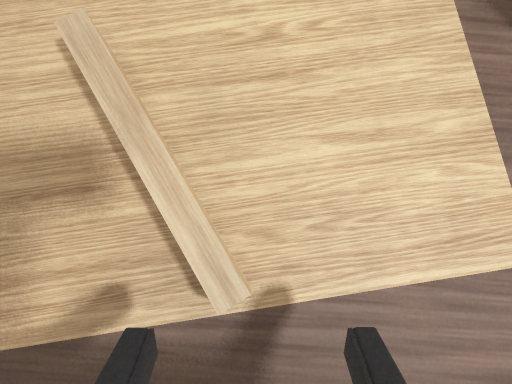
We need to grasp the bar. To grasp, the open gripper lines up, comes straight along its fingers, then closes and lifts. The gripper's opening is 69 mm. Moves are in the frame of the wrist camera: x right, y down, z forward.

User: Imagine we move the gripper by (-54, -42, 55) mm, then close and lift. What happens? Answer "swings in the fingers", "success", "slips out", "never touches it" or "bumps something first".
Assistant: bumps something first

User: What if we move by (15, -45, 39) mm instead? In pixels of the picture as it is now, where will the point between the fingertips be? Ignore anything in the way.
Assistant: (282, 210)
